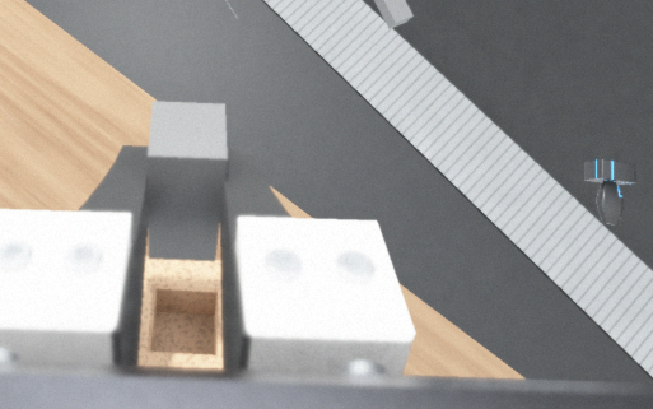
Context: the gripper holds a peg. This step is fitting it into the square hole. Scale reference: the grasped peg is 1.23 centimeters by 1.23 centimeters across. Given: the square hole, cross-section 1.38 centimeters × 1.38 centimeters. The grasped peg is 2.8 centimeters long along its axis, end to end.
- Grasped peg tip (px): (182, 232)
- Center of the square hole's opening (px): (185, 319)
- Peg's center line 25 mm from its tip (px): (187, 141)
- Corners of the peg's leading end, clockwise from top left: (152, 204), (214, 207), (215, 261), (148, 258)
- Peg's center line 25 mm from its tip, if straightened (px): (185, 148)
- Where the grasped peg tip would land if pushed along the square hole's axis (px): (180, 299)
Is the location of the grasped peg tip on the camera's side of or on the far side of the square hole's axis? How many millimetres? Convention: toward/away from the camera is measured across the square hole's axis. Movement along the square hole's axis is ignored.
Far side, 4 mm
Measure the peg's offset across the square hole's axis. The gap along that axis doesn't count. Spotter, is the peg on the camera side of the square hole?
No
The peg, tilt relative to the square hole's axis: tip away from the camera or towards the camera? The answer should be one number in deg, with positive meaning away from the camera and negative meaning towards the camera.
-4
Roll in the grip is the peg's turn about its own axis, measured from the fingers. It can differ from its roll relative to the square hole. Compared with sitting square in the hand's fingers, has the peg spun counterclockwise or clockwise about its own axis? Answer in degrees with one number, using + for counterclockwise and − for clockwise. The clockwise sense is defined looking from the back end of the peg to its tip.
0
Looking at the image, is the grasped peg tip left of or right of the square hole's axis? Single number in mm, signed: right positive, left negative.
-1
